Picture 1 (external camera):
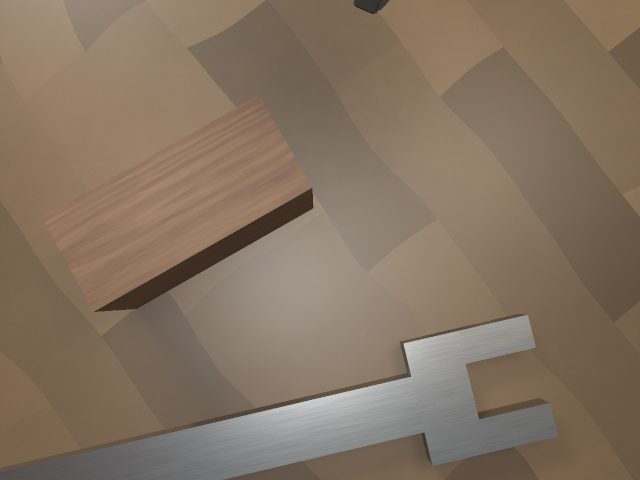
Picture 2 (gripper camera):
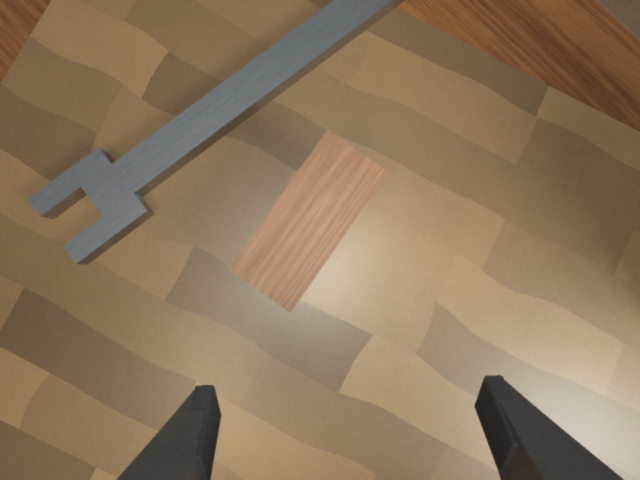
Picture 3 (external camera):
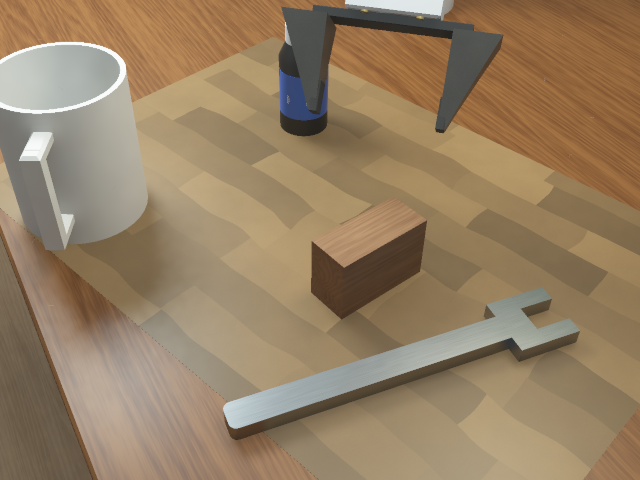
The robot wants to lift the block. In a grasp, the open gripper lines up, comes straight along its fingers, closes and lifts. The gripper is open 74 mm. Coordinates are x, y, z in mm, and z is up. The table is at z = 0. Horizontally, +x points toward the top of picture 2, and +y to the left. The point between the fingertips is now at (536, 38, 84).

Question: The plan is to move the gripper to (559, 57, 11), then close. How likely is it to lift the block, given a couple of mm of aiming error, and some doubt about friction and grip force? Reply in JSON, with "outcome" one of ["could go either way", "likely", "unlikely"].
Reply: {"outcome": "unlikely"}
